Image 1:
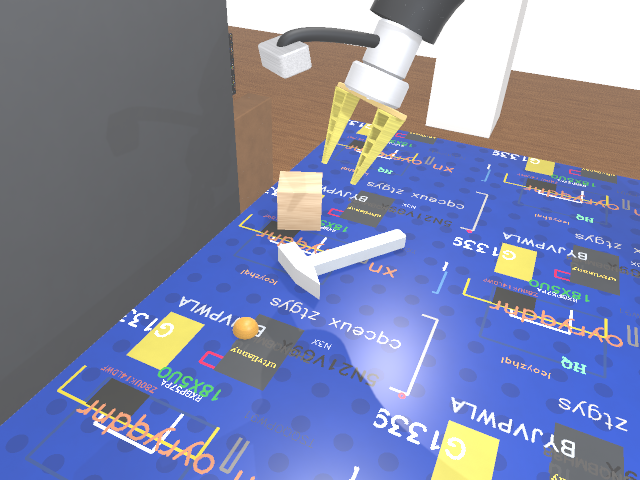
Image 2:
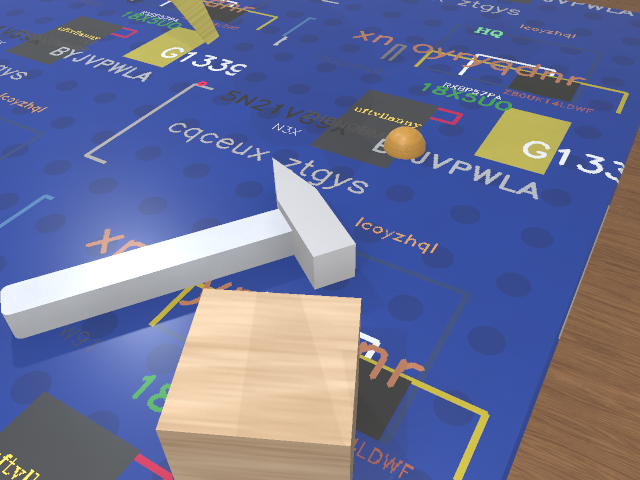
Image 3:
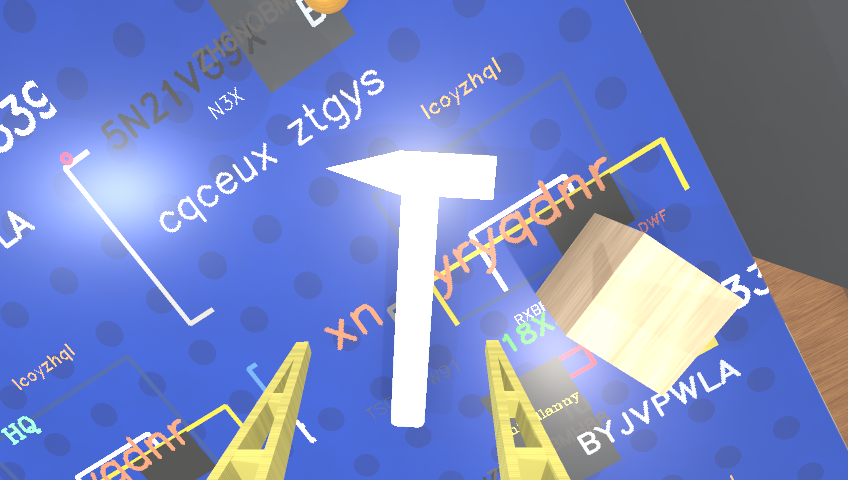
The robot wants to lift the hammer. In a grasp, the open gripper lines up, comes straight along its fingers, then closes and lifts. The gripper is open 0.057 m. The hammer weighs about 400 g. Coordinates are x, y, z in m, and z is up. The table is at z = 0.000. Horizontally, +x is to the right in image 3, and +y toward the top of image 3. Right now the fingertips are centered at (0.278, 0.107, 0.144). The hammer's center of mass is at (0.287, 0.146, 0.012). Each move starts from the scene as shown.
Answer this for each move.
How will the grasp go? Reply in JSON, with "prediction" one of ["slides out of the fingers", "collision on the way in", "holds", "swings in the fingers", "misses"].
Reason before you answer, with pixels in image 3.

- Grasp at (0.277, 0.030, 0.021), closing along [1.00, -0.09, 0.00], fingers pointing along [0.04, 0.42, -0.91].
Open fingertips: (365, 367) and (454, 374)
Their height above the table: 0.021 m
Way in: clear.
Between the pads: nothing. They close 0.002 m short of it.
Answer: {"prediction": "misses"}

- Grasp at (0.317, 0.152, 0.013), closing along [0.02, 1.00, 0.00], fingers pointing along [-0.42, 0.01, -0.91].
Open fingertips: (474, 224) and (478, 128)
Their height above the table: 0.013 m
Way in: clear.
The fingers overlap it by 0.015 m from their tips.
Width at the pads: 0.024 m
Once gripped, the pads press on it head-on.
Weight: about 400 g
Center of mass: (425, 187)
The pads can hold that.
Answer: {"prediction": "holds"}

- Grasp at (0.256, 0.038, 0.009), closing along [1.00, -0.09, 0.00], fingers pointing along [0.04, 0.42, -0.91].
Open fingertips: (336, 347) and (421, 354)
Their height above the table: 0.009 m
Way in: a finger hits the hammer at (425, 371).
Answer: {"prediction": "collision on the way in"}

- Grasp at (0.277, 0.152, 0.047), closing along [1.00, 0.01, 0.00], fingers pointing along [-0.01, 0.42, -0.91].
Open fingertips: (352, 182) and (462, 180)
Their height above the table: 0.047 m
Way in: clear.
Between the pads: nothing. They close 0.023 m short of it.
Answer: {"prediction": "misses"}

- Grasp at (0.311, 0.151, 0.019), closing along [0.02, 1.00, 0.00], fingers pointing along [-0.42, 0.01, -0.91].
Open fingertips: (465, 226) and (469, 128)
Their height above the table: 0.019 m
Way in: clear.
The fingers overlap it by 0.008 m from their tips.
Width at the pads: 0.025 m
Once gripped, the pads press on it head-on.
Weight: about 400 g
Center of mass: (425, 187)
The pads can hold that.
Answer: {"prediction": "holds"}
